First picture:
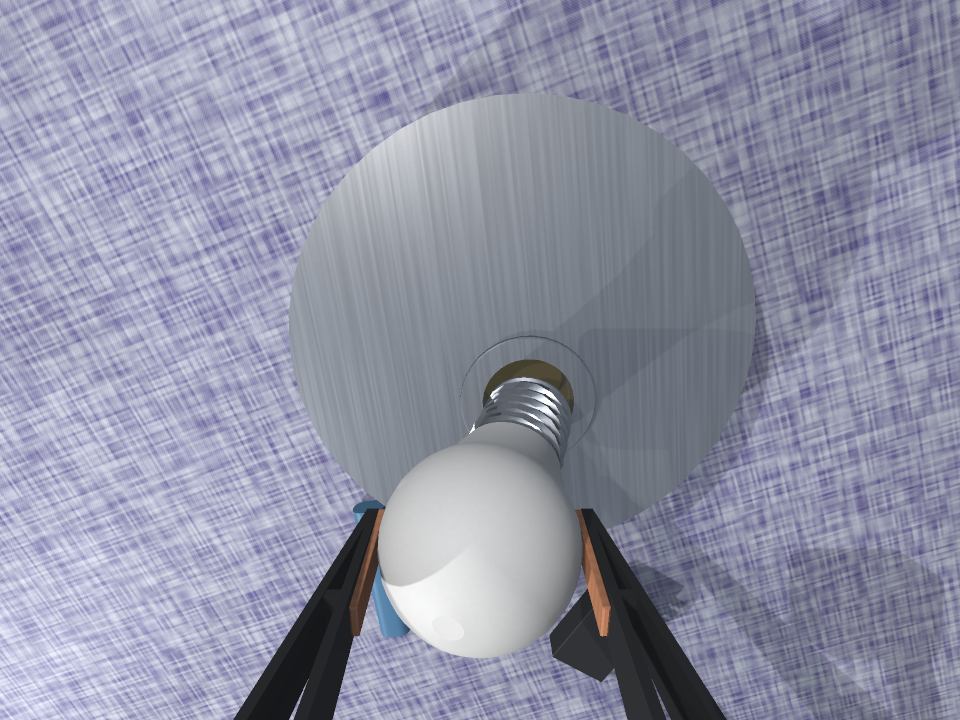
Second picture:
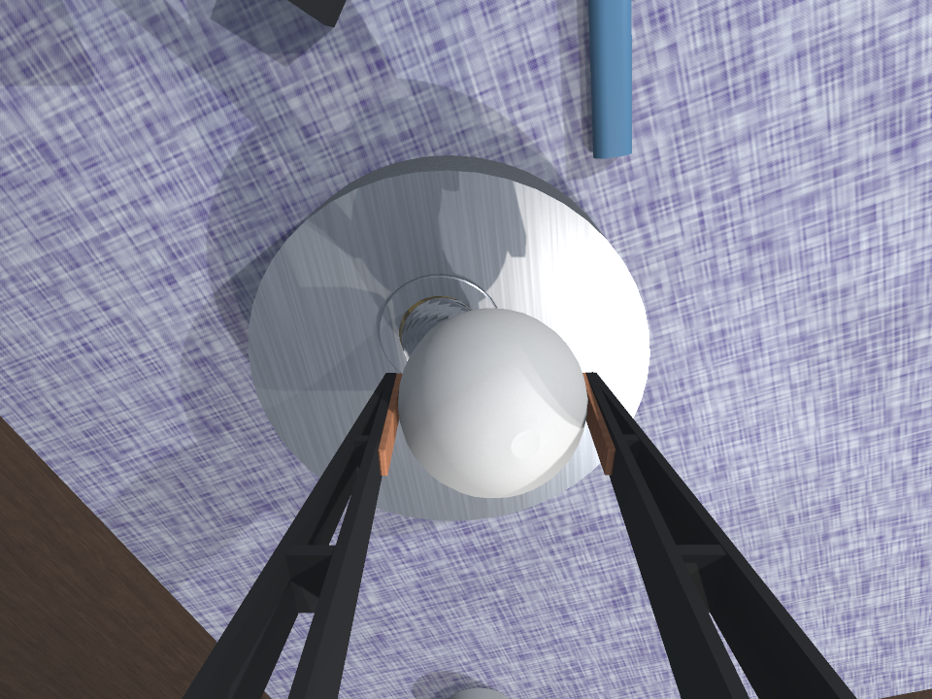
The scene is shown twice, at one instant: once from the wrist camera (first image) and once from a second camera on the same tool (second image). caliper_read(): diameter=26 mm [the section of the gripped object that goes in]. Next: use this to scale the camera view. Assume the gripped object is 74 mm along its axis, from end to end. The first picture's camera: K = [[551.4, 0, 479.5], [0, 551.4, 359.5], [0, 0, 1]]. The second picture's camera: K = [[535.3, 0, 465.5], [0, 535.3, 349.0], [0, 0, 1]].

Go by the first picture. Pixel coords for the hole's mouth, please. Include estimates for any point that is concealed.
[528, 403]
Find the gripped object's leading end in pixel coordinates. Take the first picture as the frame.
[529, 413]
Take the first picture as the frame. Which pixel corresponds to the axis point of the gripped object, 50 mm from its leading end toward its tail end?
[484, 532]
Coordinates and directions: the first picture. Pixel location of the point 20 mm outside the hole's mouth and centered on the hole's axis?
[534, 430]
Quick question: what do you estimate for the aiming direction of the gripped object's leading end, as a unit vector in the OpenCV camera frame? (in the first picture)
[0.27, -0.43, 0.86]
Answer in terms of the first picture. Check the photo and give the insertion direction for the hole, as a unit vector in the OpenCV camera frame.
[0.00, -0.29, 0.96]
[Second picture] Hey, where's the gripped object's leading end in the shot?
[440, 335]
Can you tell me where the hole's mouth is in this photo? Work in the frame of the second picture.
[440, 335]
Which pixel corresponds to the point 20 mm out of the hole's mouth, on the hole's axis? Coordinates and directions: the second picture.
[437, 365]
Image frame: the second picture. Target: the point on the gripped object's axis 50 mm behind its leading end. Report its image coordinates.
[487, 395]
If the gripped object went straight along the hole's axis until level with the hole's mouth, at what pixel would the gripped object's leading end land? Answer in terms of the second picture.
[440, 330]
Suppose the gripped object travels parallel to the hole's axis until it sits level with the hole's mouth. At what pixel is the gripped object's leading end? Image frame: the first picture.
[528, 408]
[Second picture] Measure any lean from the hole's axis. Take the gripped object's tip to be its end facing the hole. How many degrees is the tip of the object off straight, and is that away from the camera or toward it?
11°, away from the camera
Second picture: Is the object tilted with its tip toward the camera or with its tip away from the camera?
It's tilted 11° with its tip away from the camera.
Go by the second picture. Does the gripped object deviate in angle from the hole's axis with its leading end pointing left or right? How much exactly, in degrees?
Left, 14 deg
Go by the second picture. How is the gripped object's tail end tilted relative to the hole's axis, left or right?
Right
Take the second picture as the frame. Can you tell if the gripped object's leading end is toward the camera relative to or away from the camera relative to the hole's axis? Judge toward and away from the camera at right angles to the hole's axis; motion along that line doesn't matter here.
Toward
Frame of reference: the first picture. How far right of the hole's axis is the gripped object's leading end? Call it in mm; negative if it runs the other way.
-0.4
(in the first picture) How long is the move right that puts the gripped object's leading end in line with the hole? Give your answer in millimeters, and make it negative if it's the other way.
0.4
